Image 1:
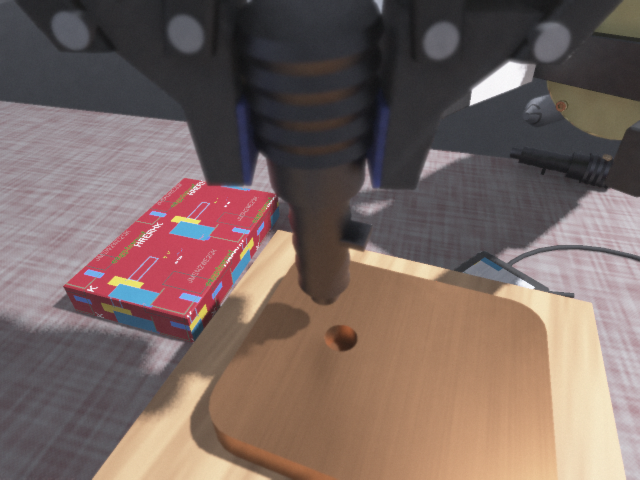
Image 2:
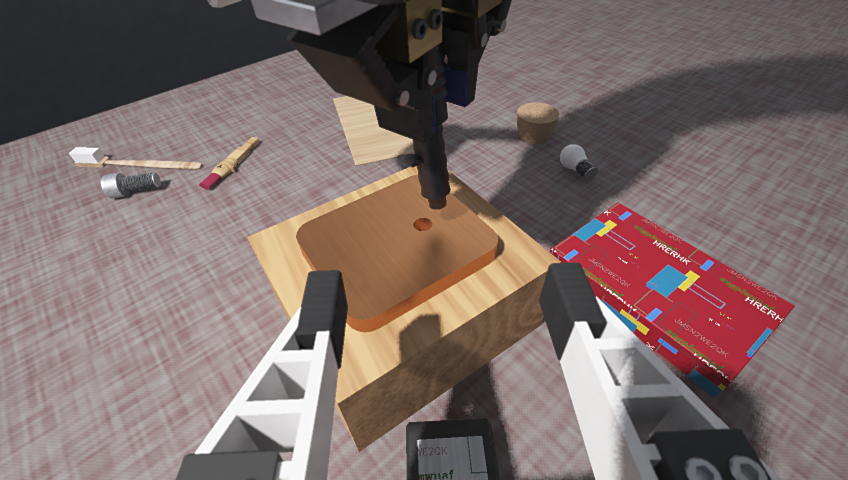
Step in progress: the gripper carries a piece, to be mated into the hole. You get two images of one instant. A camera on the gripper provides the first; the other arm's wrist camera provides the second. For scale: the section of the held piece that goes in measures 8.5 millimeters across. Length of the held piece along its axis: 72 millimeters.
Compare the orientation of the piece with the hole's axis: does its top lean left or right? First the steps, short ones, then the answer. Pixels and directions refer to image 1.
Tip at (324, 293)
50 mm back along its center line: (315, 140)
If it were straight, that would be at (327, 117)
The difference has a component of 10.0 px left
At about 5.19 px/mm, that's 10.0 / 5.19 = 1.9 mm
Its top leans asin(1.9 / 50) = 2° that way, so its tip points right
Answer: left
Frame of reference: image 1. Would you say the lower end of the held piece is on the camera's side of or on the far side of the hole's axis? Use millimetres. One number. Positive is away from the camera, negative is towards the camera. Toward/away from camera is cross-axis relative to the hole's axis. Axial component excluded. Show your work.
Image 1: tip at (324, 293), hole at (341, 337)
Image 2: tip at (437, 204), hole at (423, 224)
Let g be the gap along the axis, d the offset away from image 1's camera, and s the offset to the right in image 1
s ≈ -5.0 mm
In image 1 it looks 11.6 mm out along the axis: 0.62 g + 0.78 d + 0.03 s = 11.6
In image 2 it looks 8.9 mm out along the axis: 0.72 g - 0.45 d - 0.53 s = 8.9
Solving: g = 12.1 mm, d = 5.5 mm
Answer: 5.5
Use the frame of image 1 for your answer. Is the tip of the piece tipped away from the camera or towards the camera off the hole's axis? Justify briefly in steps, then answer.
Tip at (324, 293)
50 mm back along its center line: (315, 140)
If it were straight, that would be at (327, 117)
The difference has a component of 19.2 px towards the camera
At about 2.16 px/mm, that's 19.2 / 2.16 = 8.9 mm
Its top leans asin(8.9 / 50) = 10° that way, so its tip points away from the camera
Answer: away
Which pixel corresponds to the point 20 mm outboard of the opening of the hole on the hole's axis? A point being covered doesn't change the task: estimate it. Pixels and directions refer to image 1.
(344, 287)
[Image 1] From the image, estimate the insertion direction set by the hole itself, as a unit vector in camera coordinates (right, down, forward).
[0.00, 0.78, 0.62]
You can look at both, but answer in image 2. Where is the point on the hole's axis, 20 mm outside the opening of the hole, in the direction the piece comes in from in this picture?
(421, 192)
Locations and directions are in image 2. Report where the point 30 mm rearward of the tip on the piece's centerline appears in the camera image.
(428, 146)
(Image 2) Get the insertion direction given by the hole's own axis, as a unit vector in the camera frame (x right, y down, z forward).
[0.03, 0.69, 0.72]
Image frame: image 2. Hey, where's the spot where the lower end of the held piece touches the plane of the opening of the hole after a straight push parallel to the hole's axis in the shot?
(437, 223)
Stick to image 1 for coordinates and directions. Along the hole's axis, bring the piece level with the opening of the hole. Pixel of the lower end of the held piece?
(324, 322)
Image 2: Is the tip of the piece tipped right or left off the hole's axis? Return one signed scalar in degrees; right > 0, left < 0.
7
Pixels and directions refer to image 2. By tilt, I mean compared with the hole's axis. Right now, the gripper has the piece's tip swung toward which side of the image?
Right
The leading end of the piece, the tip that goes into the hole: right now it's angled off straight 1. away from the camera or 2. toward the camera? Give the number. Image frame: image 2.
2
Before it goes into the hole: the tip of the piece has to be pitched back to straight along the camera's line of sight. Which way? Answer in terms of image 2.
Away from the lens
